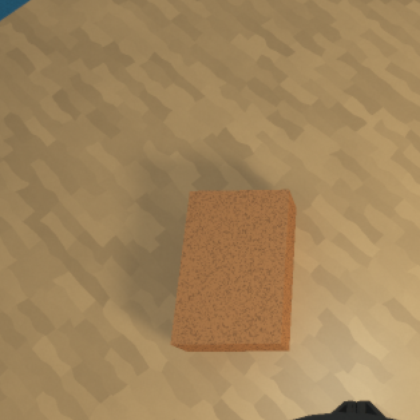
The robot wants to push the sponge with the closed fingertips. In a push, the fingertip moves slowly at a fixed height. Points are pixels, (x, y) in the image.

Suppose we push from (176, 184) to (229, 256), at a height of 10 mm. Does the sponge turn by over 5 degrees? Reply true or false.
true
